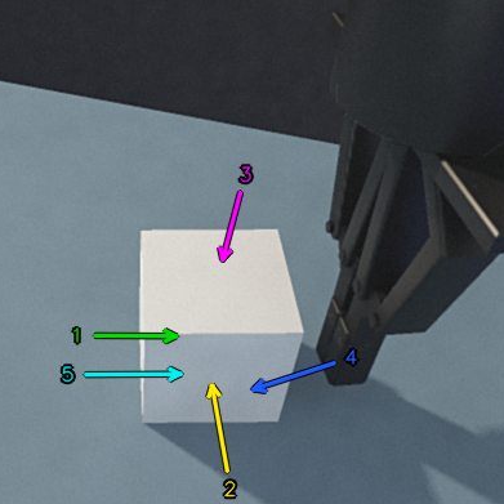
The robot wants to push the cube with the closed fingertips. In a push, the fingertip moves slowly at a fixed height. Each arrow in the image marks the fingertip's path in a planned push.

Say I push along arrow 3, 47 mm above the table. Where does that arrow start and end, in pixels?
From [240, 192] to [222, 259]

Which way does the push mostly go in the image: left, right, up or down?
down

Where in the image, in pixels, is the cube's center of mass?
[209, 326]

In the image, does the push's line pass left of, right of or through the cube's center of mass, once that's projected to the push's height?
Through it

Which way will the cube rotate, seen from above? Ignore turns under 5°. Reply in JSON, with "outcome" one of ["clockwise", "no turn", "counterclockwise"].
{"outcome": "no turn"}
